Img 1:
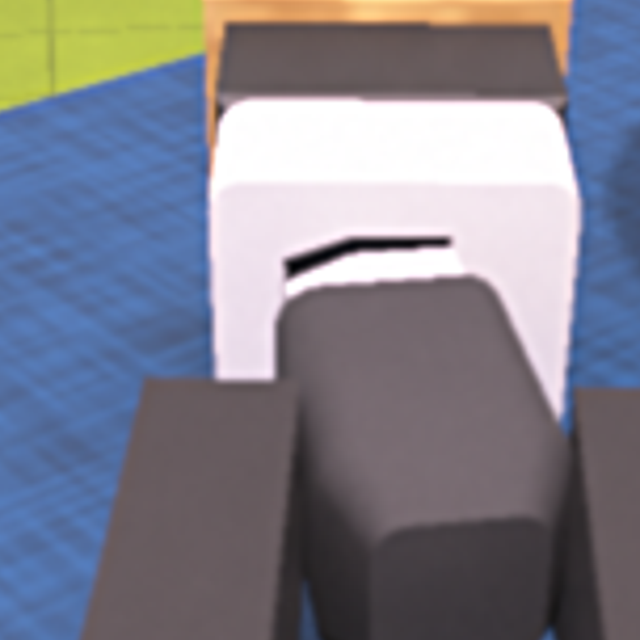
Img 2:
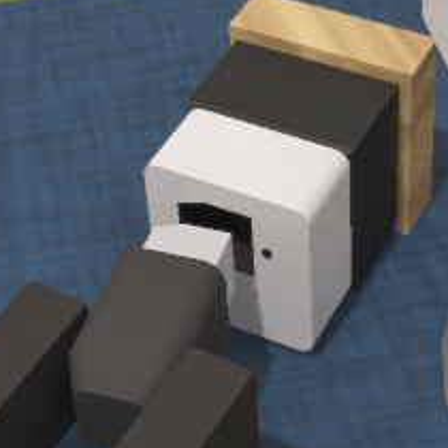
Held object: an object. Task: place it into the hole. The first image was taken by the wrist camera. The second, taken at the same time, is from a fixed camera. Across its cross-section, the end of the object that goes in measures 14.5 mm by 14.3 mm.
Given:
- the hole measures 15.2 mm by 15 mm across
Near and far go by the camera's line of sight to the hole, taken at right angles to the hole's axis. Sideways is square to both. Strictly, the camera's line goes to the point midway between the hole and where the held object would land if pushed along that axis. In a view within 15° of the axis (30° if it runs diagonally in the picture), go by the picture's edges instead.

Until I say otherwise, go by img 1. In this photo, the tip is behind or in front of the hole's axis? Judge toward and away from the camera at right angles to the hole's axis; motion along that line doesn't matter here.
in front
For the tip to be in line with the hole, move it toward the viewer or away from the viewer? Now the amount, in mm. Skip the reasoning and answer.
2.4 mm away
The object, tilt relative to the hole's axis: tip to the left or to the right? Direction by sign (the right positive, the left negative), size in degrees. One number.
-9.0
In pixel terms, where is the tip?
[367, 327]
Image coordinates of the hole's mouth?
[366, 310]
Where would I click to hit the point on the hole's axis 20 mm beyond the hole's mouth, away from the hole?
[368, 426]
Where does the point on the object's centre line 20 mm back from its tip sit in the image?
[409, 452]
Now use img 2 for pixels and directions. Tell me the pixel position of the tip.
[195, 253]
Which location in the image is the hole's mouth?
[215, 235]
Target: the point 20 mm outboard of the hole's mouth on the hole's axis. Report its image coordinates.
[161, 309]
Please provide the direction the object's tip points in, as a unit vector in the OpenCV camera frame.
[0.33, -0.64, 0.70]
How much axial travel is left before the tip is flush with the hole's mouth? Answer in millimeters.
7.5 mm
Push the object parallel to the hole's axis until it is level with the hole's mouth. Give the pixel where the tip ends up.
[215, 225]
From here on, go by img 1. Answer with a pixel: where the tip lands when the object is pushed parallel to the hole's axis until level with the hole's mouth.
[366, 287]
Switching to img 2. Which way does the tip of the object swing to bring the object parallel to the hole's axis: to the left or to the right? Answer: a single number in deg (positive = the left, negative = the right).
-8.4
